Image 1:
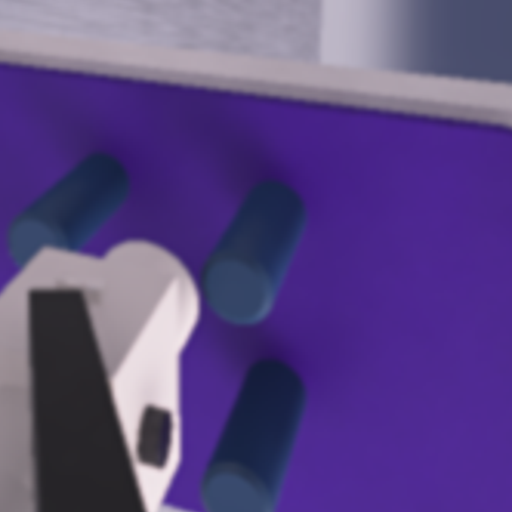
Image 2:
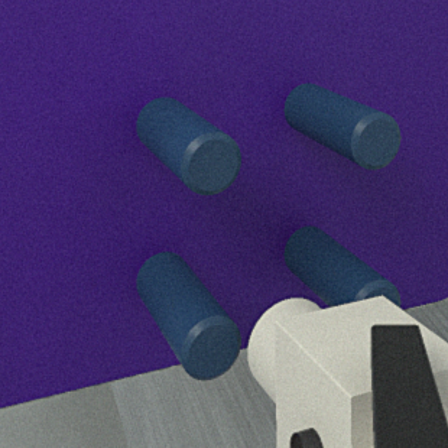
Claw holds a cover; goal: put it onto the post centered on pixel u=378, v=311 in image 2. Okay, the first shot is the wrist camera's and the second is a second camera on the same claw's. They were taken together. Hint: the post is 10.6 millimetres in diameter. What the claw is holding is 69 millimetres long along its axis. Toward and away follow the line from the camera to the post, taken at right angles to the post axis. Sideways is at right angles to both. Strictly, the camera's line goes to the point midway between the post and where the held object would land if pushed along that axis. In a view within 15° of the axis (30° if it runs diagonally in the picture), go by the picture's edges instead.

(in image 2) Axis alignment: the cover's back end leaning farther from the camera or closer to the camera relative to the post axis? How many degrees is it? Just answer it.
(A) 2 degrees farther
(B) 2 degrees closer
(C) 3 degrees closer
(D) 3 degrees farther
B
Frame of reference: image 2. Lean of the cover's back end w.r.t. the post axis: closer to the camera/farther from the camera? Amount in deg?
Closer, 2 degrees
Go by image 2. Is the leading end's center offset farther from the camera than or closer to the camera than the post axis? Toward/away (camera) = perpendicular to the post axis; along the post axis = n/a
Closer
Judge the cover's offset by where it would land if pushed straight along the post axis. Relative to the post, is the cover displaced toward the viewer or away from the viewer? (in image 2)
Toward the viewer
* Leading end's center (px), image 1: (147, 292)
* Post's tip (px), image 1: (34, 246)
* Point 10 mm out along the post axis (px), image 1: (7, 273)
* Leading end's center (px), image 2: (288, 343)
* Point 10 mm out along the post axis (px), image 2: (407, 335)
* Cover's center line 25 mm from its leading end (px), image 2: (359, 416)
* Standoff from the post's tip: 5 mm
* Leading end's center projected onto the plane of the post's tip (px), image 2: (277, 330)
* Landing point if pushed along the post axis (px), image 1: (156, 278)
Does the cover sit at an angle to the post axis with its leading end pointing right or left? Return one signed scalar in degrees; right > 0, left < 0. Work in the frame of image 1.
-1
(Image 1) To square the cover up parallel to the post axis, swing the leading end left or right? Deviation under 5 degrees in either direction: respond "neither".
neither
